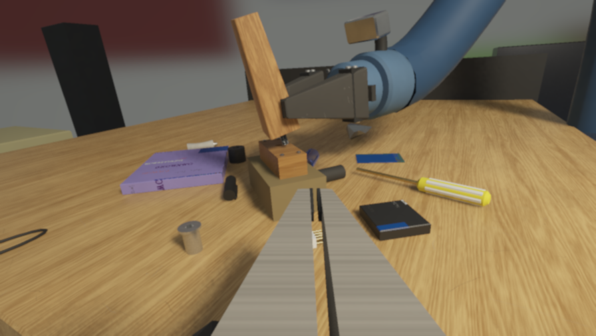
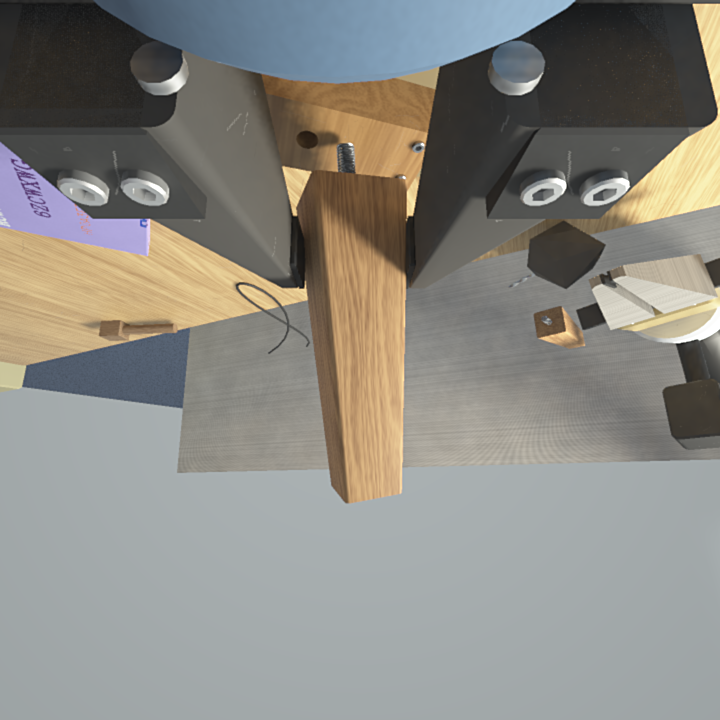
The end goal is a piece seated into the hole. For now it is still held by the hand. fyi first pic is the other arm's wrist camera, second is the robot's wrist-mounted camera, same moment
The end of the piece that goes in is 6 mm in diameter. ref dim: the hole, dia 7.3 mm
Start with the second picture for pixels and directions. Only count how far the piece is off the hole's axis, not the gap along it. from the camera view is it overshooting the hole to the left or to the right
to the right
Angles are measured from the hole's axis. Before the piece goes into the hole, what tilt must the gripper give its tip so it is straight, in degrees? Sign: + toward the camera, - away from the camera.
-16°
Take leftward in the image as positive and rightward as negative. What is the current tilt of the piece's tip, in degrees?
3°
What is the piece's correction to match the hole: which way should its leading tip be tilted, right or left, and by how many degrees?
Right, 3 degrees
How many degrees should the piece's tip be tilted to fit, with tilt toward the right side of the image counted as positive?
3°
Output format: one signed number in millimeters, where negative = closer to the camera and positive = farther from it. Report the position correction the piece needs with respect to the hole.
1
